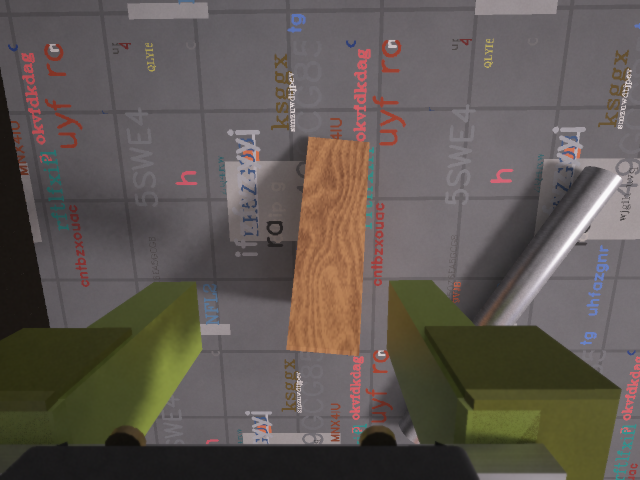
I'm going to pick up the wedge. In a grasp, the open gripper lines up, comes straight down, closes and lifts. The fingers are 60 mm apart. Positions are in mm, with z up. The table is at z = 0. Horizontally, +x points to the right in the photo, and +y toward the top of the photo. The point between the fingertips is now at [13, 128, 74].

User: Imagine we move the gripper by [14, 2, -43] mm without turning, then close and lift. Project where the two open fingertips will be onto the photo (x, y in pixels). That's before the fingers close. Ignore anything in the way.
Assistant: [265, 269] and [399, 268]

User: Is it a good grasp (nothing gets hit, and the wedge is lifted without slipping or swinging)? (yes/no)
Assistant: yes

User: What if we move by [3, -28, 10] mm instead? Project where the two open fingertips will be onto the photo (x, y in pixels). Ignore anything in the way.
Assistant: [206, 410] and [398, 410]

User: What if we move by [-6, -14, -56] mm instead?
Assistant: [232, 293] and [353, 292]

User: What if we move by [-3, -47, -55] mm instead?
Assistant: [240, 354] and [358, 354]
